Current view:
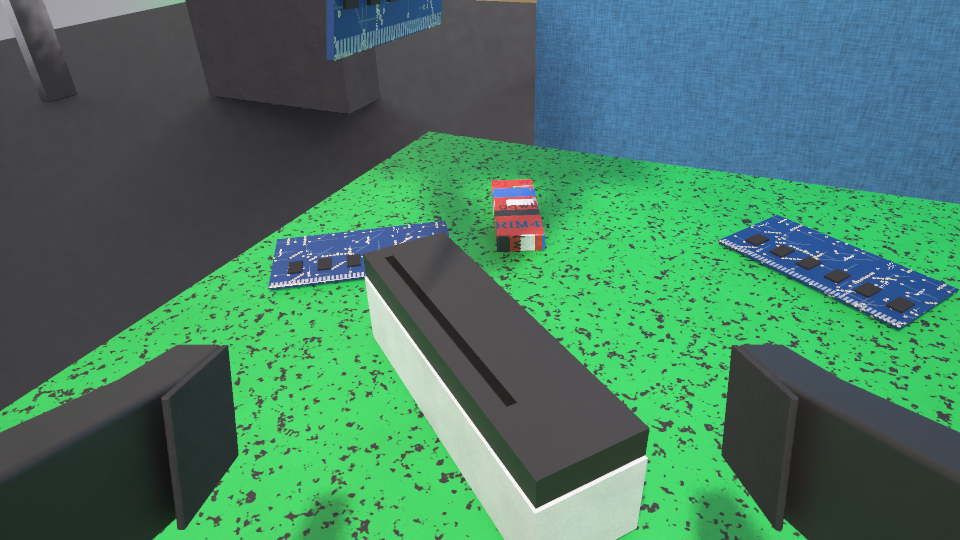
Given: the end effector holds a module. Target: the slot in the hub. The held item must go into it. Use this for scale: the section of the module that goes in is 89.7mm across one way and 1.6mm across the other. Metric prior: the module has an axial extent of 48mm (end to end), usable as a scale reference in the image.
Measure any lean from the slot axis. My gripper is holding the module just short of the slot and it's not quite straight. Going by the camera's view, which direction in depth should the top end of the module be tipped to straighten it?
Toward the camera
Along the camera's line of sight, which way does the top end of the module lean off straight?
Away from the camera
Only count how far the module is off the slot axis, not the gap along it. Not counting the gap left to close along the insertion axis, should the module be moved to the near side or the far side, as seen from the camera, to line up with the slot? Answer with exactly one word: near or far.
near
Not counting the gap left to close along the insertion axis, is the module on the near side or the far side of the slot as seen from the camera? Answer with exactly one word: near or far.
far
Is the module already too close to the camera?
No
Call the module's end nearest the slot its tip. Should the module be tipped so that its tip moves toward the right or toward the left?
Its tip should move toward the right.
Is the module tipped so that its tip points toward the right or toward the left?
Its tip points toward the left.
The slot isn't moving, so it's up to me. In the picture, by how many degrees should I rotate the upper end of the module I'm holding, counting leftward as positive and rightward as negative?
8°
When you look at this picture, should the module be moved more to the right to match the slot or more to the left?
right
